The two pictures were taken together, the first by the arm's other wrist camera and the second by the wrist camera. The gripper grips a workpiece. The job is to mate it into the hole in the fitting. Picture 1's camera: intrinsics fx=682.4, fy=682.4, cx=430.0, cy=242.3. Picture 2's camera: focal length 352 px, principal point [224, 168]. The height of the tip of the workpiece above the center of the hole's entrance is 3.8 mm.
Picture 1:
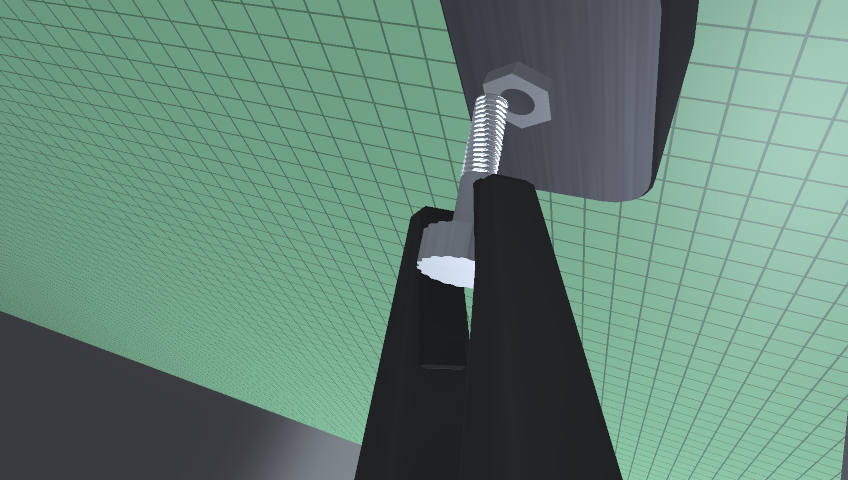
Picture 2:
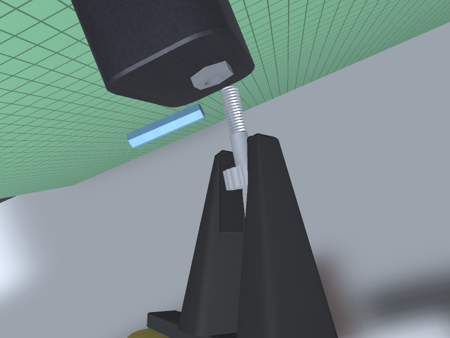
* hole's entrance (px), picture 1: [517, 102]
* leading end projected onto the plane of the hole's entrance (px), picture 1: [499, 87]
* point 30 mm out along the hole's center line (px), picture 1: [458, 239]
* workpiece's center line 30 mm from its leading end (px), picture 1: [463, 262]
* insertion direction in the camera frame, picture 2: [-0.37, -0.93, 0.01]
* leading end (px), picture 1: [492, 102]
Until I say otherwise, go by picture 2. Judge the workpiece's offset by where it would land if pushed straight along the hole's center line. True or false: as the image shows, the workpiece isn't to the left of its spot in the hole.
True
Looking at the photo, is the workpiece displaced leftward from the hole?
No
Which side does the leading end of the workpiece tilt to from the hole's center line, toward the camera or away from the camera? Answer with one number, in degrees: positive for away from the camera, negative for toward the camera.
8
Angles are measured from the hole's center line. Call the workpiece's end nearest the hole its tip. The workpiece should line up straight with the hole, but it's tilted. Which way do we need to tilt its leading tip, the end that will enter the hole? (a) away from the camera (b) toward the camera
b
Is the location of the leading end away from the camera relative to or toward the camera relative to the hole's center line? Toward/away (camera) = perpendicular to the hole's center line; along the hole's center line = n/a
away
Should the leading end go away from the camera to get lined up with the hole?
no
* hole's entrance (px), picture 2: [214, 80]
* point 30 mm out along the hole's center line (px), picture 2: [249, 168]
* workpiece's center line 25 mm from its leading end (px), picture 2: [244, 164]
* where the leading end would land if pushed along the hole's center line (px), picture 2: [224, 78]
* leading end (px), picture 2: [229, 88]
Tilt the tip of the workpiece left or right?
Left
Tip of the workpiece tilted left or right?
Right
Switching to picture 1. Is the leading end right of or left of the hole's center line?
left
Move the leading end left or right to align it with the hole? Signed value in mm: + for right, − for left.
4.0
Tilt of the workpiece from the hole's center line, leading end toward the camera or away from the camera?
toward
